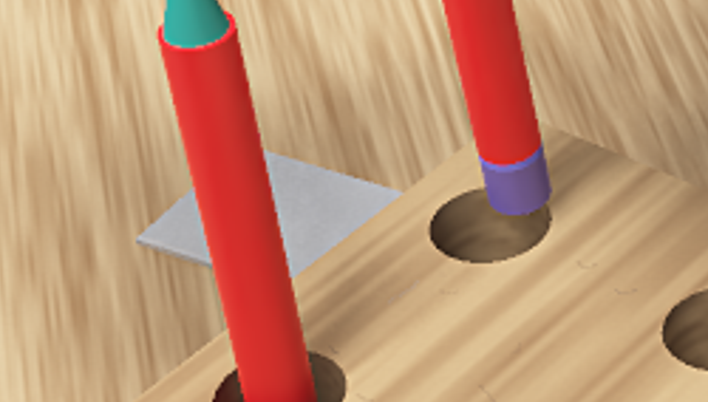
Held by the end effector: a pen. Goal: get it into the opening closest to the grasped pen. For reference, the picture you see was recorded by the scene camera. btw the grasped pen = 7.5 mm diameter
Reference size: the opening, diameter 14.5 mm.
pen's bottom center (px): (521, 199)
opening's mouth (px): (490, 224)
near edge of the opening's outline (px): (495, 262)
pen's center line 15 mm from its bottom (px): (500, 103)
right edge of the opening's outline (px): (551, 215)
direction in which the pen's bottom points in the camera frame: [0.06, 0.75, 0.66]
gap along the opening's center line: 3.0 mm
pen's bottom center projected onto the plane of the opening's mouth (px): (524, 218)
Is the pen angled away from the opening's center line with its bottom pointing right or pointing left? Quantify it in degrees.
3° right
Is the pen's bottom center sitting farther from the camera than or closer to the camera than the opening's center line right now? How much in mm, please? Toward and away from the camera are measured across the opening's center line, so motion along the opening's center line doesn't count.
0.0 mm
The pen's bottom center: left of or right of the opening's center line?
right
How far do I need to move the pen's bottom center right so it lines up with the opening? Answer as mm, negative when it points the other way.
-4.0
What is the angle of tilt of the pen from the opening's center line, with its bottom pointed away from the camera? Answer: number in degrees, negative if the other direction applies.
4
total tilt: 5°
